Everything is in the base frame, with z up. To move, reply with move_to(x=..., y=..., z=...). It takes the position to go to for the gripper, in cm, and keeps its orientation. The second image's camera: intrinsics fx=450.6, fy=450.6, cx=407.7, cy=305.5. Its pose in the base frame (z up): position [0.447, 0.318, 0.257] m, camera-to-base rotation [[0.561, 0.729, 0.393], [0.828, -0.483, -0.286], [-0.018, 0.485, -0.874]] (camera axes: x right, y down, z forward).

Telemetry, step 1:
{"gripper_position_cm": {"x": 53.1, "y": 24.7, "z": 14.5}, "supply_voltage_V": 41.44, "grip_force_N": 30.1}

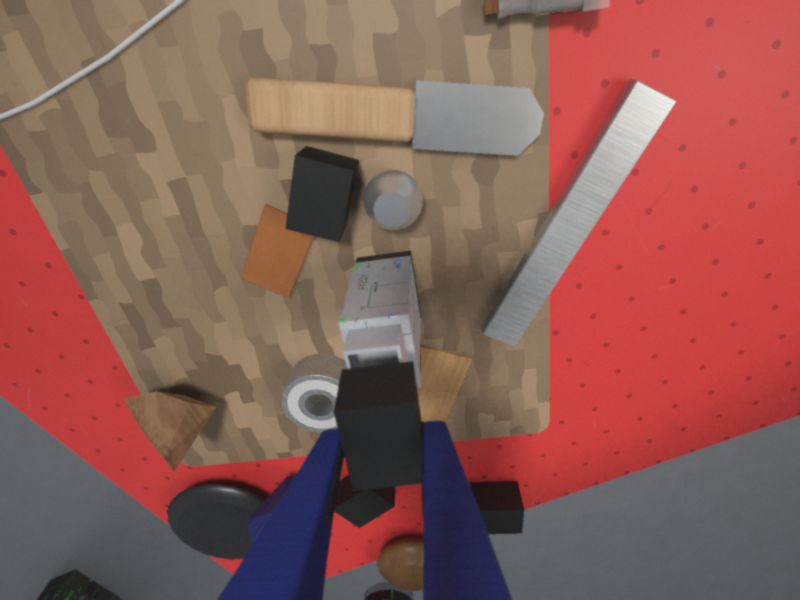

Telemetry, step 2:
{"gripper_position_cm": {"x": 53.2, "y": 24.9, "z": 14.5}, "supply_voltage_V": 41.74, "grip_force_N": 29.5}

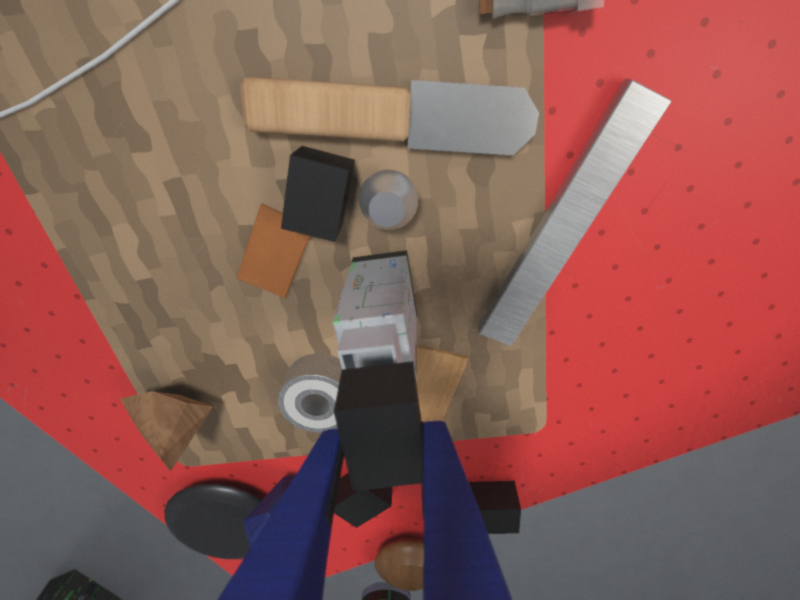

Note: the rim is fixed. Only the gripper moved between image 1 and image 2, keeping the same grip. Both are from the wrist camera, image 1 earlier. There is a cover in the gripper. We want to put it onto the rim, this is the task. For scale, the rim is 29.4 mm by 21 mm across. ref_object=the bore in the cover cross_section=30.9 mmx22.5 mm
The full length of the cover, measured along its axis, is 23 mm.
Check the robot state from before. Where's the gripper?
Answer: {"x": 53.2, "y": 24.9, "z": 14.5}
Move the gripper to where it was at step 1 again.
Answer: move_to(x=53.1, y=24.7, z=14.5)
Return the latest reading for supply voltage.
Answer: 41.74 V
